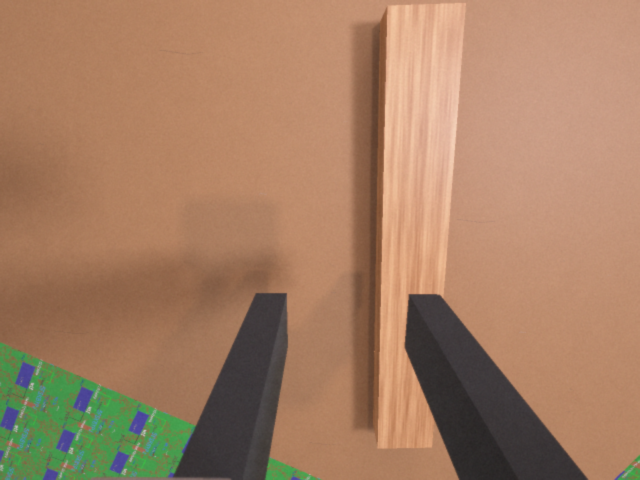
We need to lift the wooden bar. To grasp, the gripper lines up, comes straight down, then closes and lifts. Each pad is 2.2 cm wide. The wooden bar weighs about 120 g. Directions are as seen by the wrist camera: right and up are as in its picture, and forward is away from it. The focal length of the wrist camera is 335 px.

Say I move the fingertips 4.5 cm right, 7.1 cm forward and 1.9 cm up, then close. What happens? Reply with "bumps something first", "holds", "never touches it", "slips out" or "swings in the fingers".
holds
